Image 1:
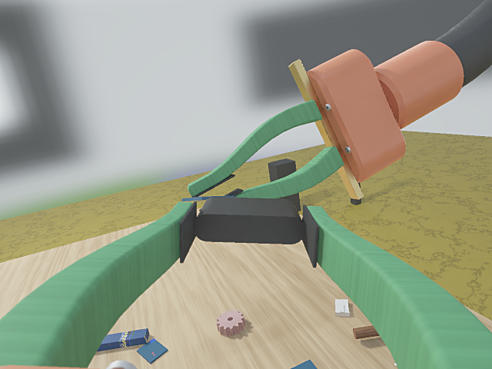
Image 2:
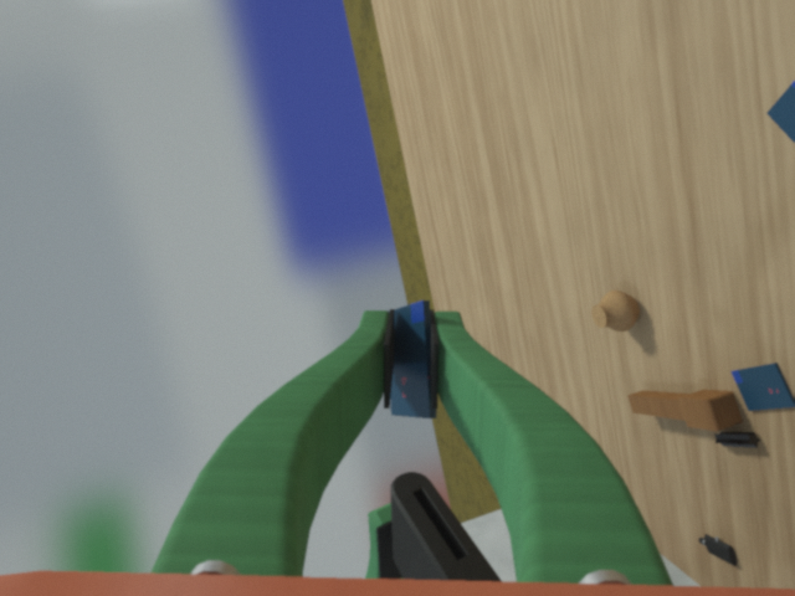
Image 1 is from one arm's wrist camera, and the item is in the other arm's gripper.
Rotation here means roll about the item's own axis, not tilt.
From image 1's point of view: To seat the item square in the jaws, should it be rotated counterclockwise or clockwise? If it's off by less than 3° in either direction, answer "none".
Counterclockwise
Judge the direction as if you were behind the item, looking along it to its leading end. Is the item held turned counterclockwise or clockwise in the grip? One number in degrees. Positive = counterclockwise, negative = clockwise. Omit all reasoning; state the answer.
27.7
